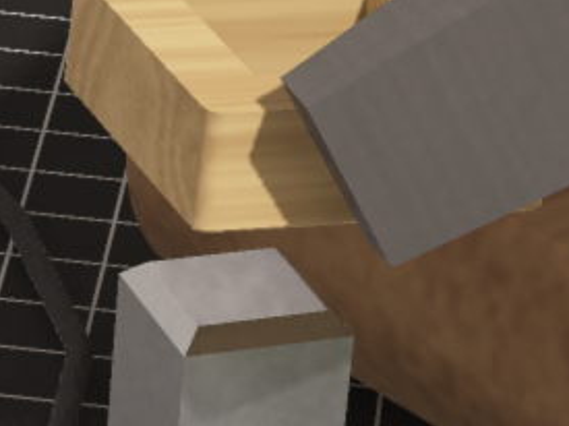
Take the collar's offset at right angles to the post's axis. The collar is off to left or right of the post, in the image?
Right
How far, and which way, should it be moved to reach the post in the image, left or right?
3.1 mm left
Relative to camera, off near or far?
Near
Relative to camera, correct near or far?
Far
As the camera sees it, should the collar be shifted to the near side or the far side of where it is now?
the far side
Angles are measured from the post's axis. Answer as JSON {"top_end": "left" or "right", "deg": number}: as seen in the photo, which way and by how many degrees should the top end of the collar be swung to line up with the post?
{"top_end": "left", "deg": 2.0}
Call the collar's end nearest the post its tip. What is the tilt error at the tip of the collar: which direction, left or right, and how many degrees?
Left, 2.0°
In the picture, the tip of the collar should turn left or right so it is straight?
right
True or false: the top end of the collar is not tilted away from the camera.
False
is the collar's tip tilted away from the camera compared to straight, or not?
no
